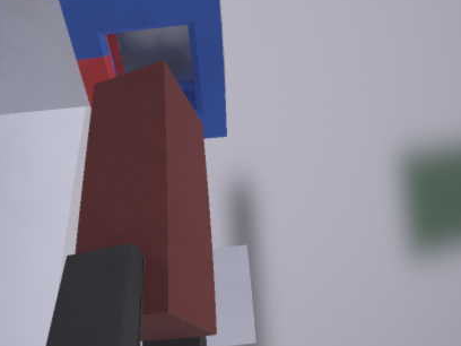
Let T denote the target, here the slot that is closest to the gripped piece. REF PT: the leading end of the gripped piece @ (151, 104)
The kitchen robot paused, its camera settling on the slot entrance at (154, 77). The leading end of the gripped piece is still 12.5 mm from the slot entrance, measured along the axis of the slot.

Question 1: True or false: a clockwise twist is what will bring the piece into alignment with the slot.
True

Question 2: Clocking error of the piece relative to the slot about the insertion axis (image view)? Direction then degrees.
CCW 17 deg

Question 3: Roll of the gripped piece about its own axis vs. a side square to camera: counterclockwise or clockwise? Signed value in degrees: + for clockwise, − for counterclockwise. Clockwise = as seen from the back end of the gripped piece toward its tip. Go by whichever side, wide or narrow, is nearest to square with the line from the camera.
-25

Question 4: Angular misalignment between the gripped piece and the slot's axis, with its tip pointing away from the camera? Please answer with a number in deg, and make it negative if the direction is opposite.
-9

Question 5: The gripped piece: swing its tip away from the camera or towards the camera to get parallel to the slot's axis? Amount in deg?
away, 9°

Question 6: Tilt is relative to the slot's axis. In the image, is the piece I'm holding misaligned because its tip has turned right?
No

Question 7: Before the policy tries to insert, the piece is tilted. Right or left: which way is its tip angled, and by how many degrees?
Left, 2 degrees

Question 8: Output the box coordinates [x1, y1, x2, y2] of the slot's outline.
[104, 27, 197, 119]

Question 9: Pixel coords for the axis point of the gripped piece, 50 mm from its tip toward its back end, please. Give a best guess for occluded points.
(150, 263)

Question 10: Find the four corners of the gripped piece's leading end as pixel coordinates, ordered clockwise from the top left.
(94, 83), (163, 59), (202, 123), (141, 140)

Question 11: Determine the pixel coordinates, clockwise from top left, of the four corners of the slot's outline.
(104, 37), (187, 27), (197, 113), (125, 119)

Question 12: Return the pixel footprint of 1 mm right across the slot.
3.1

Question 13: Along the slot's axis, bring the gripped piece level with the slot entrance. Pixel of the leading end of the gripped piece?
(152, 80)

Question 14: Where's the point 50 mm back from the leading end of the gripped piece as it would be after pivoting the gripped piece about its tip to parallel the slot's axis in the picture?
(144, 248)
